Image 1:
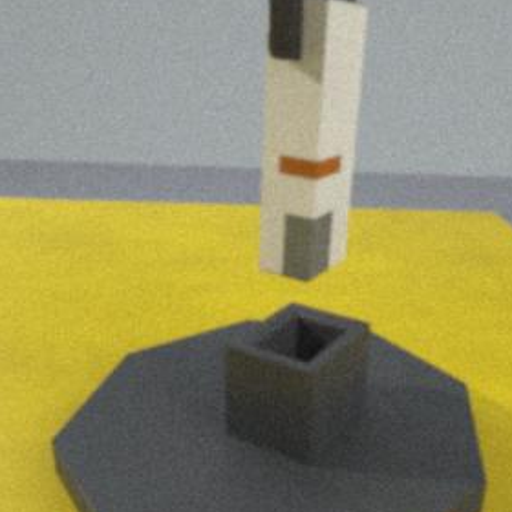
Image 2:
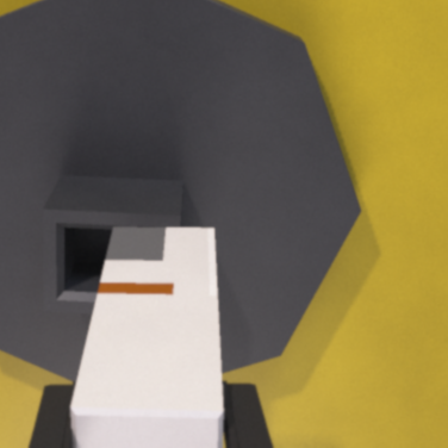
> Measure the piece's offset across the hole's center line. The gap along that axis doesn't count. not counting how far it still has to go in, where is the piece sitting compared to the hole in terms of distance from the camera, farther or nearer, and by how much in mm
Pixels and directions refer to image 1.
farther, 18 mm
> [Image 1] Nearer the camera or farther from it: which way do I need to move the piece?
Nearer the camera.
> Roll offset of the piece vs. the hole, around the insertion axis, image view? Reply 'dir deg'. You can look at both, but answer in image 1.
ccw 2
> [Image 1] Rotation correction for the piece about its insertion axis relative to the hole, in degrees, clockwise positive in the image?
+2
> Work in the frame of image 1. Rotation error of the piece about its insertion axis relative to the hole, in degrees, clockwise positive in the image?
-2
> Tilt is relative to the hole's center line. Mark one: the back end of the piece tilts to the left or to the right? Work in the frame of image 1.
right
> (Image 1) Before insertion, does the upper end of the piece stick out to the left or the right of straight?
right
